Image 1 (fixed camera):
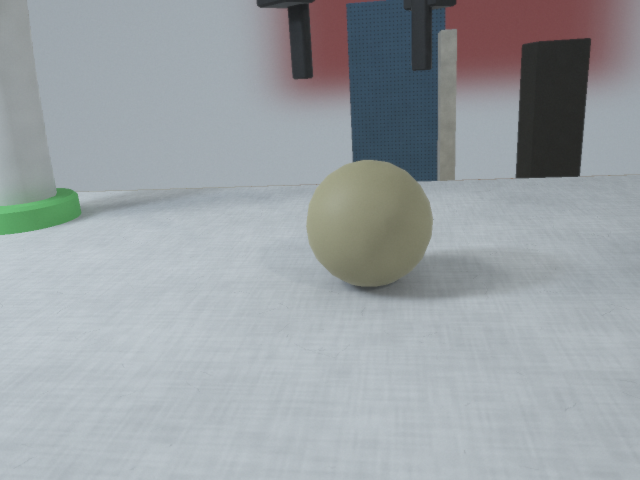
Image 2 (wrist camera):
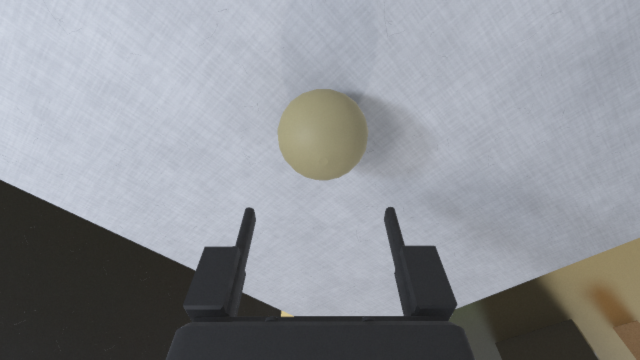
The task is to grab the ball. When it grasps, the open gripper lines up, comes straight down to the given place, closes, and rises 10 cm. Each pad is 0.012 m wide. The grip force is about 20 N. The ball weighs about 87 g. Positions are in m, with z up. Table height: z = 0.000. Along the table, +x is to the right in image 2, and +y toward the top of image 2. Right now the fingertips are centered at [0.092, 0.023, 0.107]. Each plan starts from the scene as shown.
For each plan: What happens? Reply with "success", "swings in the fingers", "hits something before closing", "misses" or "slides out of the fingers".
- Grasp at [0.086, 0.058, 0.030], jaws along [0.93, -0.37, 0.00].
hits something before closing
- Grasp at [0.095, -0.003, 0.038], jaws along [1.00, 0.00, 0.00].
slides out of the fingers
